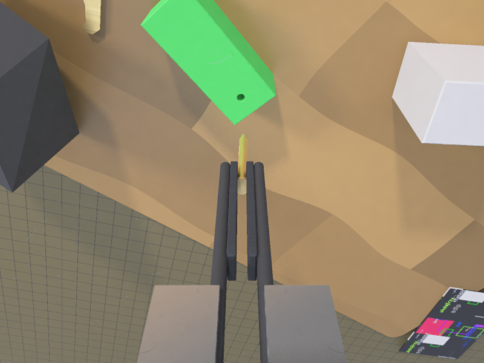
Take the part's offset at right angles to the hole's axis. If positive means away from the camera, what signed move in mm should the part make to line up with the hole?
+2.2 mm

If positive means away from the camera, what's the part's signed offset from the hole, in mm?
-2.2 mm

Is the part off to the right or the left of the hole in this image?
The right

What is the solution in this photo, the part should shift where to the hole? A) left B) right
A
